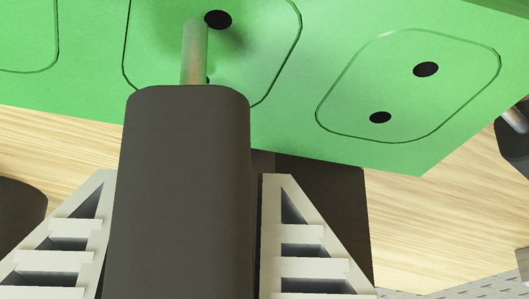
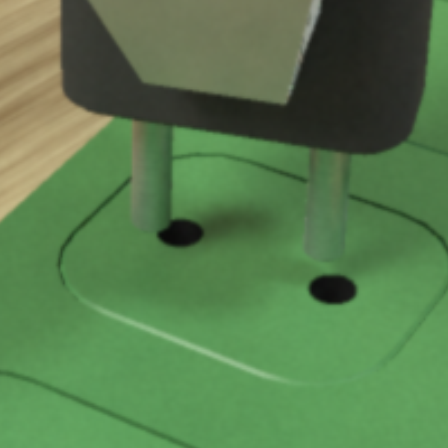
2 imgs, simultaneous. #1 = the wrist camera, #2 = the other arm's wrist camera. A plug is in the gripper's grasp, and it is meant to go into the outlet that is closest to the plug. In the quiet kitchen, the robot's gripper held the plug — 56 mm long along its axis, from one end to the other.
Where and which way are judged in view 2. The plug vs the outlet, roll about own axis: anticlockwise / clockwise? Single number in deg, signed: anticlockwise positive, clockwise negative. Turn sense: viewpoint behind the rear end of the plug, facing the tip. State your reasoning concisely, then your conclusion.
Across its tip, its midline runs from (132, 220) to (342, 256)
Matched to the outlet, that would run from (145, 203) to (332, 273)
So it's rolled about 17° anticlockwise
Answer: +17
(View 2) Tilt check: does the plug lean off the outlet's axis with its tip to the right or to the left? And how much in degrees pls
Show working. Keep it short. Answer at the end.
Tip at (236, 237)
10 mm back along its center line: (239, 160)
If it were straight, that would be at (236, 162)
The difference has a component of 2.8 px to the right
At about 9.54 px/mm, that's 2.8 / 9.54 = 0.3 mm
Its rear end leans asin(0.3 / 10) = 2° that way, so its tip points to the left
Answer: left, 2°
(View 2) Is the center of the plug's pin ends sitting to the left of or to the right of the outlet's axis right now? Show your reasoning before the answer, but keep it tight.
Tip at (236, 237), outlet at (254, 260)
Gap along the axis ≈ 3.3 mm
Pushed straight in, it lands at (236, 262)
Its miss has a component of 18.7 px to the left
Scale that way ≈ 9.23 px/mm
Offset = 18.7 / 9.23 = 2.0 mm
Answer: left
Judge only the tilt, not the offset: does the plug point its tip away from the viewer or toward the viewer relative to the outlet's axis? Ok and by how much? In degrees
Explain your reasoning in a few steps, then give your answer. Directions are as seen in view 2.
Tip at (236, 237)
10 mm back along its center line: (239, 160)
If it were straight, that would be at (236, 162)
The difference has a component of 1.9 px away from the viewer
At about 5.57 px/mm, that's 1.9 / 5.57 = 0.3 mm
Its rear end leans asin(0.3 / 10) = 2° that way, so its tip points toward the viewer
Answer: toward, 2°
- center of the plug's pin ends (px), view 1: (201, 59)
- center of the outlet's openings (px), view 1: (207, 52)
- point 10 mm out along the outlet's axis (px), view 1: (203, 92)
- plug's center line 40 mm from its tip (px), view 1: (192, 261)
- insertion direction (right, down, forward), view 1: [0.01, -0.86, 0.50]
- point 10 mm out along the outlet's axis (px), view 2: (255, 186)
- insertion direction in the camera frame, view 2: [0.04, 0.83, 0.55]
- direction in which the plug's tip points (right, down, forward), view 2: [0.01, 0.85, 0.52]
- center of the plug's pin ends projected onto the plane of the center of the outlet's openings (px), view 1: (202, 45)
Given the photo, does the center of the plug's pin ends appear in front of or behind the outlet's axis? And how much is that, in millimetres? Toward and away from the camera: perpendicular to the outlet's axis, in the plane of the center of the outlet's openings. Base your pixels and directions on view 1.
in front, 1.8 mm
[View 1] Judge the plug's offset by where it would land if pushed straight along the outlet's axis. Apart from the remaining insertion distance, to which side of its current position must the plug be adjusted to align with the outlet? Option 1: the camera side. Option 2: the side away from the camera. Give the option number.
2
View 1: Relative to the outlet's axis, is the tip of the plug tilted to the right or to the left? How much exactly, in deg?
left, 2°
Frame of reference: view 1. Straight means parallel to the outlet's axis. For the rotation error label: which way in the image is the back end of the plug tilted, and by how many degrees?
Right, 2°
